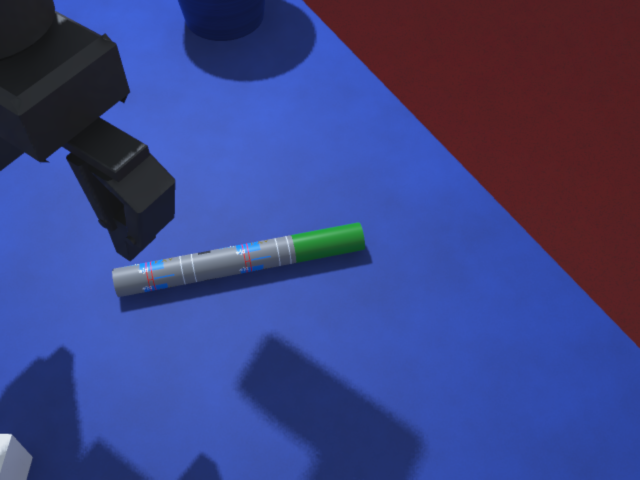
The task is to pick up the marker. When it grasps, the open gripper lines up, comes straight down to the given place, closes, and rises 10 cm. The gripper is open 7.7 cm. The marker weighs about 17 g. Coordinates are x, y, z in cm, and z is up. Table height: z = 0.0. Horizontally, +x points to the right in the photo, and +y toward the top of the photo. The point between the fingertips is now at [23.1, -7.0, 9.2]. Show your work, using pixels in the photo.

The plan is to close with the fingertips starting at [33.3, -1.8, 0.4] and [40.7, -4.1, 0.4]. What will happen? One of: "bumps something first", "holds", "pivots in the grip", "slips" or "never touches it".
Open fingertips: [301, 224] and [429, 255]
Their height above the table: 0.4 cm
Way in: clear.
The fingers overlap it by 1.2 cm from their tips.
They meet a corner or a slope.
That's too steep for friction to hold.
Answer: slips
